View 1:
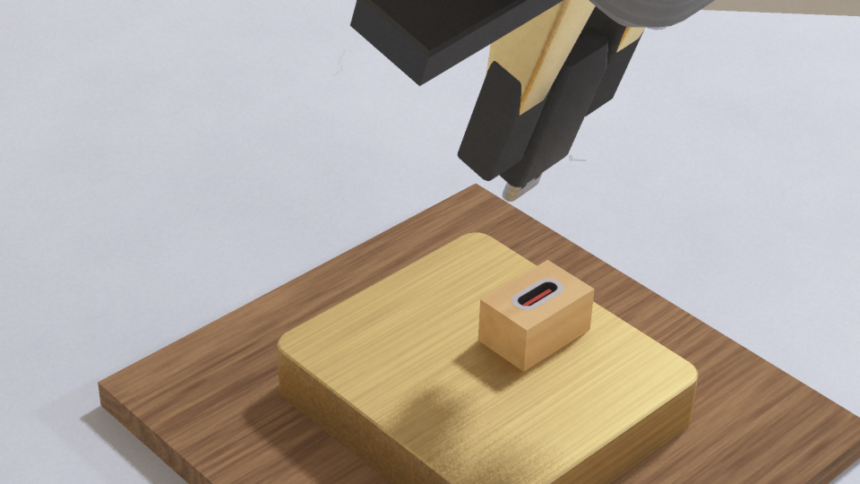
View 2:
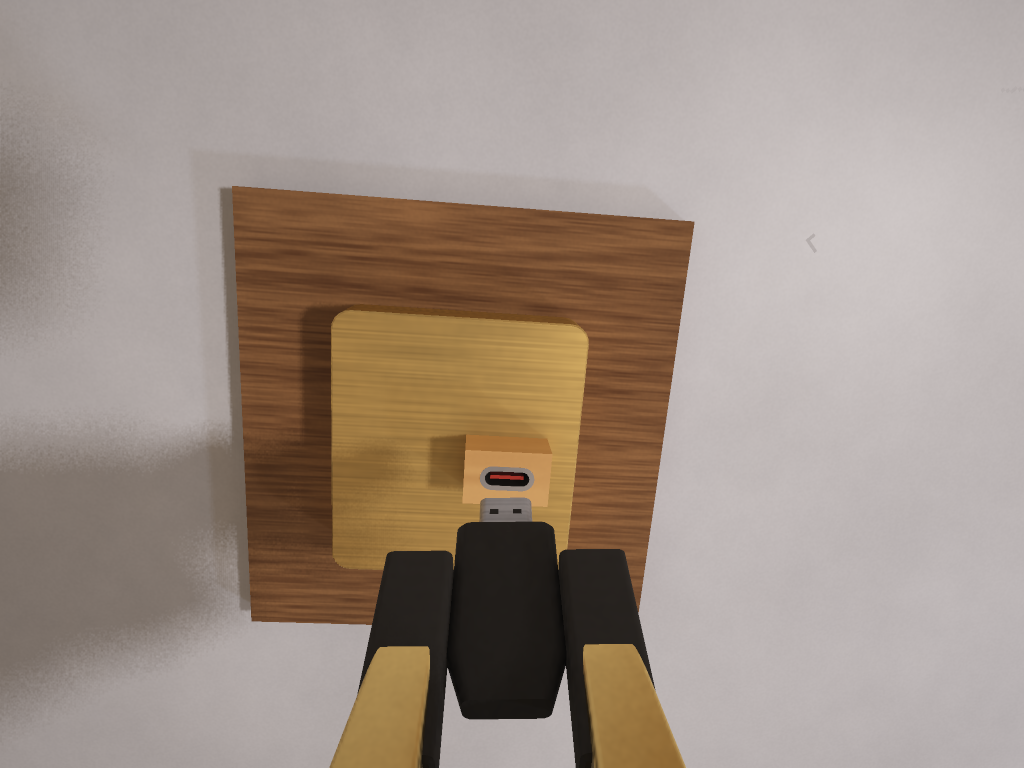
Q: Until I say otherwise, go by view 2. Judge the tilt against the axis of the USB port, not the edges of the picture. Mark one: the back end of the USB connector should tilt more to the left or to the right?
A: right

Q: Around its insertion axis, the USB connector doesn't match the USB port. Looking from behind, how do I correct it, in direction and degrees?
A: Clockwise by 5°

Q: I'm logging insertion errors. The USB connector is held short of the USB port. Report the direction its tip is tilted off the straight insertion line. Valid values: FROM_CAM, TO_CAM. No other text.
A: TO_CAM

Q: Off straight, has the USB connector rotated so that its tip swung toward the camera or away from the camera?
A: Toward the camera

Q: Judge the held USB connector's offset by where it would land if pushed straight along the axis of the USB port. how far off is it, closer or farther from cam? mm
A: closer, 4.7 mm

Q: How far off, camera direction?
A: 4.7 mm too close to the camera.

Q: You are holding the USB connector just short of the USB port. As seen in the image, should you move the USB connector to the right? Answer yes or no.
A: Yes

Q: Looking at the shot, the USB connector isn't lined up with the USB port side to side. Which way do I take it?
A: Right

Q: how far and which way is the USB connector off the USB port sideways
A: 0.7 mm left
